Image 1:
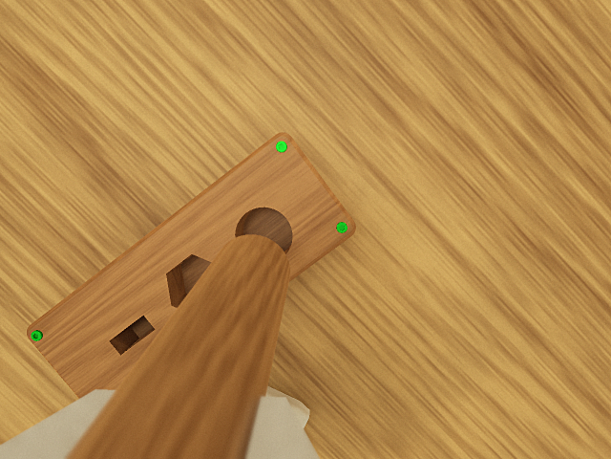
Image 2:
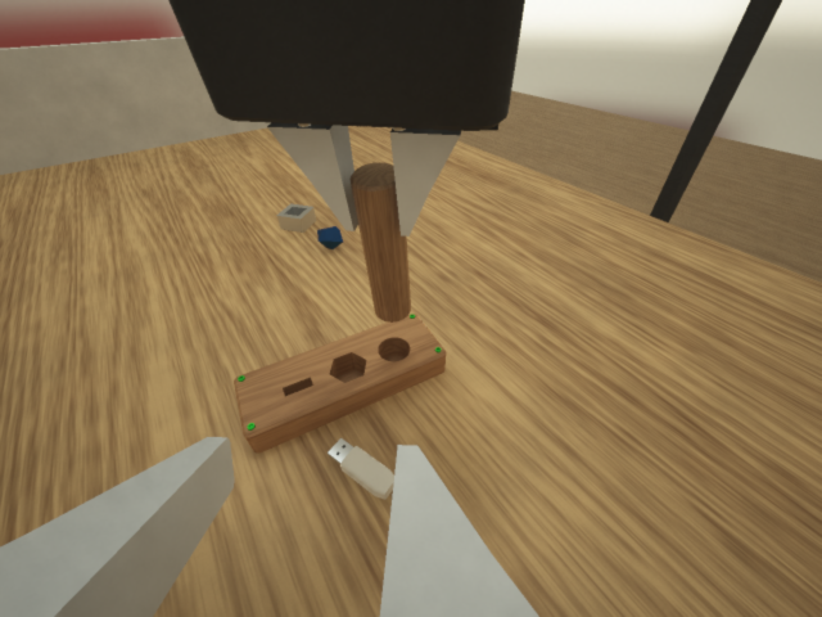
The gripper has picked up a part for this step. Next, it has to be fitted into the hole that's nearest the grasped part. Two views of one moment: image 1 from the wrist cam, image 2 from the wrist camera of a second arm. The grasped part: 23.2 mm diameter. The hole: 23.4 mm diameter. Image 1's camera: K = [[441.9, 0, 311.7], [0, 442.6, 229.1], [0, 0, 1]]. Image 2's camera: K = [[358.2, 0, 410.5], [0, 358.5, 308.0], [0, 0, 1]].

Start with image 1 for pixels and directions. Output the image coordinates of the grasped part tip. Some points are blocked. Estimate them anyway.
(253, 269)
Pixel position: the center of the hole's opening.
(263, 236)
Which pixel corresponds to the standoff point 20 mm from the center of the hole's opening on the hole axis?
(256, 243)
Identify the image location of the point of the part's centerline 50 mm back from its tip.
(215, 354)
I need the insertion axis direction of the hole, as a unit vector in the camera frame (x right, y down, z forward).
[0.02, -0.12, 0.99]
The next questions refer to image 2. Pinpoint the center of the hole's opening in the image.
(394, 349)
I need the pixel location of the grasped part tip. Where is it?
(393, 309)
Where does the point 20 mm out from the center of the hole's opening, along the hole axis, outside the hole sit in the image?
(392, 329)
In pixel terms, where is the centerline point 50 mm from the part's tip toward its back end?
(385, 247)
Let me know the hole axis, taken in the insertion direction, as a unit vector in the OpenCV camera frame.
[0.01, 0.75, 0.67]
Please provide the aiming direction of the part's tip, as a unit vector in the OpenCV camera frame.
[0.04, 0.65, 0.76]
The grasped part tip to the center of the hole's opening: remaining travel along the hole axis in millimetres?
43.0 mm
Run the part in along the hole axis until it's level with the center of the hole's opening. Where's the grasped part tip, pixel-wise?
(395, 354)
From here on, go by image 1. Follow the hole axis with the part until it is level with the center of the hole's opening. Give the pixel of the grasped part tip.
(269, 247)
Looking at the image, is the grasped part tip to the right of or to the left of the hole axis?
Right
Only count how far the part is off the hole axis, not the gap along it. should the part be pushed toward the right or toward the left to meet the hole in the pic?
toward the left
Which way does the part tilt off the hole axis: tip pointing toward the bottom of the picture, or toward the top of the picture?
Up
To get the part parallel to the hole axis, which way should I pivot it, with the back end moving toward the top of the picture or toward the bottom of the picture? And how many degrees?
Up, 8 deg
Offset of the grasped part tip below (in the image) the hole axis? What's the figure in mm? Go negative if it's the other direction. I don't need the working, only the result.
4.6
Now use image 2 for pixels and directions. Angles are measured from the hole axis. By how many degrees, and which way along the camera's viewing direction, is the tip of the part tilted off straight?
8° away from the camera
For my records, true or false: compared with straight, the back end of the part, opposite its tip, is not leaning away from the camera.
True
